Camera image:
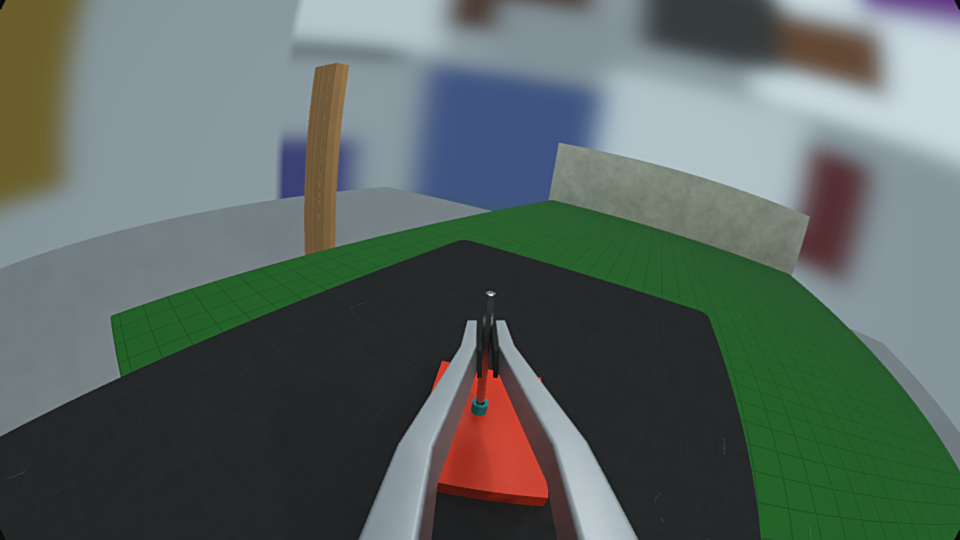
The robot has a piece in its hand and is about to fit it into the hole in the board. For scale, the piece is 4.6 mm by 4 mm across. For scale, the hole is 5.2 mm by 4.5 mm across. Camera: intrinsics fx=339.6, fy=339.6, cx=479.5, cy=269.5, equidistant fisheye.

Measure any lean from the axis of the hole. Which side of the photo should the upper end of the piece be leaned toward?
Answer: The right.
